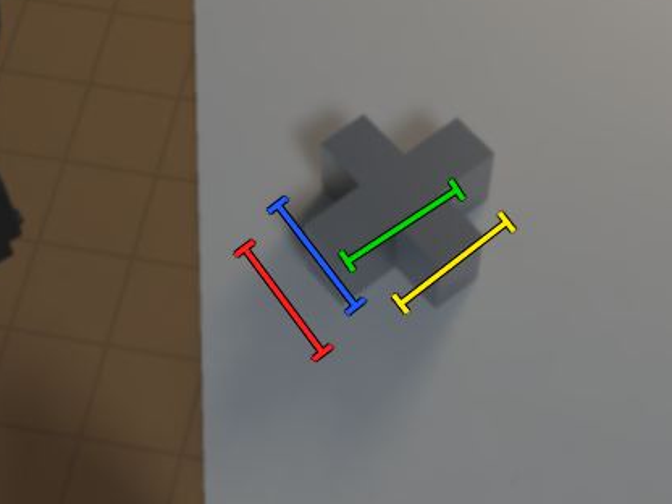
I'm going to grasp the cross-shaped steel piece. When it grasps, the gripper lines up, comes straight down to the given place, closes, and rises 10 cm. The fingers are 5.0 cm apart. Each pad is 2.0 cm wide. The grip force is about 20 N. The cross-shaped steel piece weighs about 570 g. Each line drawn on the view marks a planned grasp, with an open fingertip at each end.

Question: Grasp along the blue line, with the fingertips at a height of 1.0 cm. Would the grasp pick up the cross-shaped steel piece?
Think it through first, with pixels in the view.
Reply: Open fingertips: (277, 204) and (355, 306)
Way in: clear.
The fingers overlap it by 2.2 cm from their tips.
Width at the pads: 2.0 cm
Once gripped, the pads press on it head-on.
Weight: about 570 g
Center of mass: (399, 211), 3.1 cm horizontally from the middle of where it's gripped
The pads can hold that.
Answer: Yes.
